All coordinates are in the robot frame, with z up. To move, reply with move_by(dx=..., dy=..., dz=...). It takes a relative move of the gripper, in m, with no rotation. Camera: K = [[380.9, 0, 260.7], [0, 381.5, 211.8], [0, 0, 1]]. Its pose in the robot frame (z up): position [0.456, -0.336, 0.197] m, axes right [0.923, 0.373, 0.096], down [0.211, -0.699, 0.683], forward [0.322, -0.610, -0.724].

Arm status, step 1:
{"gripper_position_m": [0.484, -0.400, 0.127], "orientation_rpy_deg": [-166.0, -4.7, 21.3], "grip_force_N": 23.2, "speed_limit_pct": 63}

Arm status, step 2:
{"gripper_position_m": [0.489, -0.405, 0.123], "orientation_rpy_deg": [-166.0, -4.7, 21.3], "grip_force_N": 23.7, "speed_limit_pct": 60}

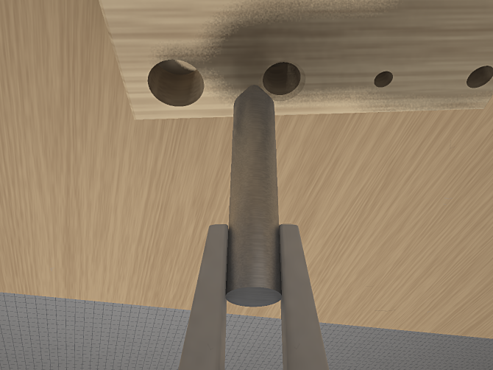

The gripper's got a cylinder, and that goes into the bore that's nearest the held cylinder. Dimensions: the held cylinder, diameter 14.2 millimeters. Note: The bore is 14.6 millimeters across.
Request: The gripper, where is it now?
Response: [0.489, -0.405, 0.123]
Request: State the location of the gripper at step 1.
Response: [0.484, -0.400, 0.127]
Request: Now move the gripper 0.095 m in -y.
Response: move_by(dx=0.000, dy=-0.095, dz=0.000)
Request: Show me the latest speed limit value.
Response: 60%
